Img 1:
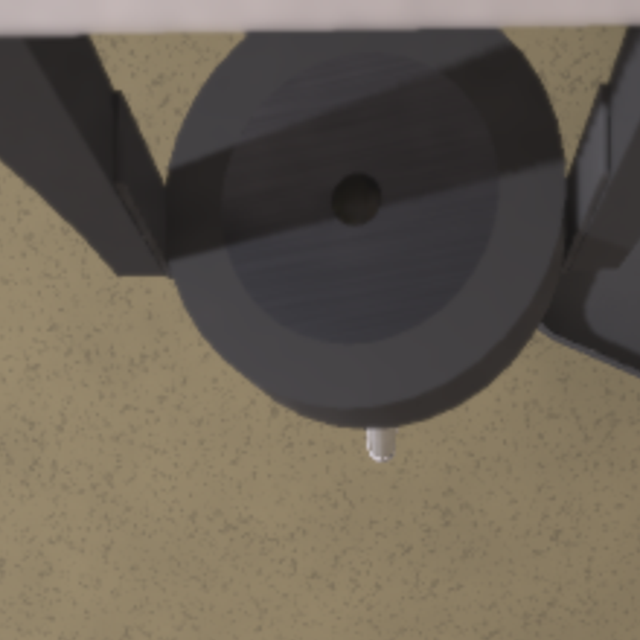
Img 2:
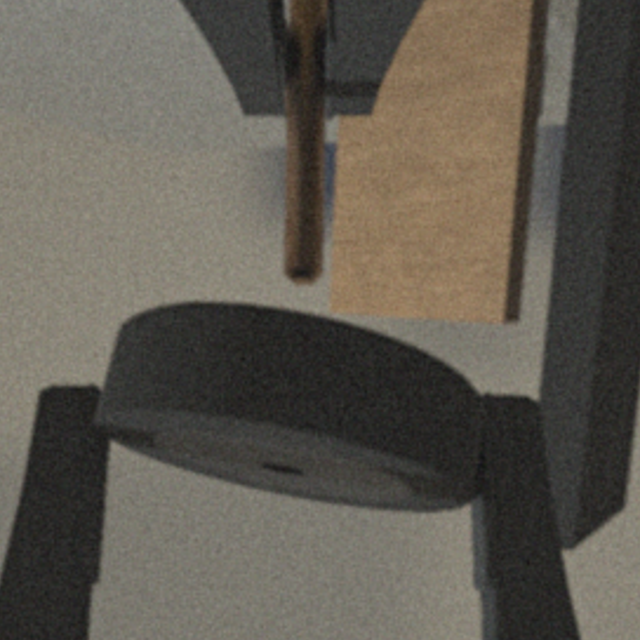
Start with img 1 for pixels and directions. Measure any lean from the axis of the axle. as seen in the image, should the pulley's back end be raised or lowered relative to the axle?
it should be lowered.
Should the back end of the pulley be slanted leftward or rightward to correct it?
It should be slanted rightward.
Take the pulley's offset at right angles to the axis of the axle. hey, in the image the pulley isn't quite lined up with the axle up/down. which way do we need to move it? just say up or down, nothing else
down
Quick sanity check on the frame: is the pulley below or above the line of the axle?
Above
